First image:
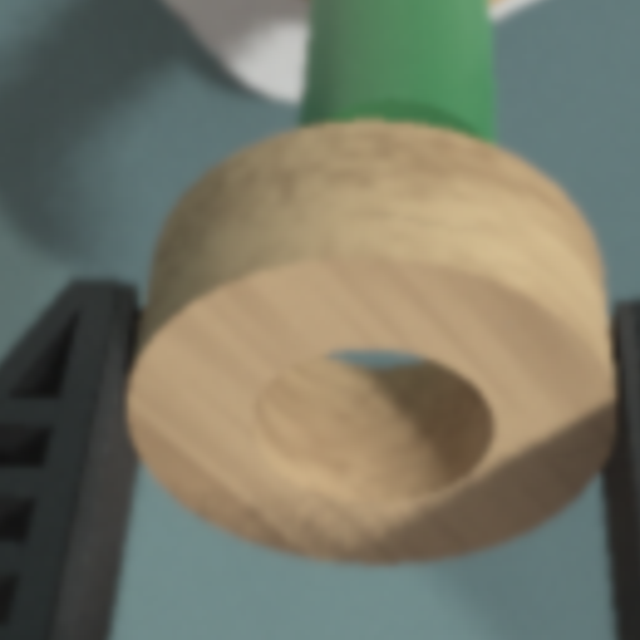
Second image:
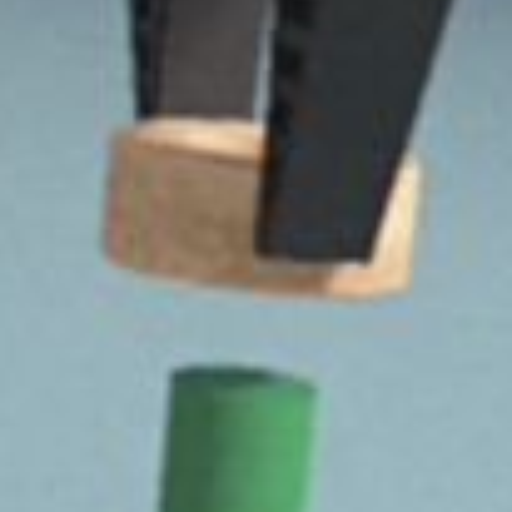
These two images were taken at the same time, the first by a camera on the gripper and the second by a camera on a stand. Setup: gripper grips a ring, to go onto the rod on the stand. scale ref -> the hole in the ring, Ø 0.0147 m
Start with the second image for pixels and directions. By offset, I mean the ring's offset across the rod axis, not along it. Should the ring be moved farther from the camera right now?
No

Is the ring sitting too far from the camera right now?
Yes
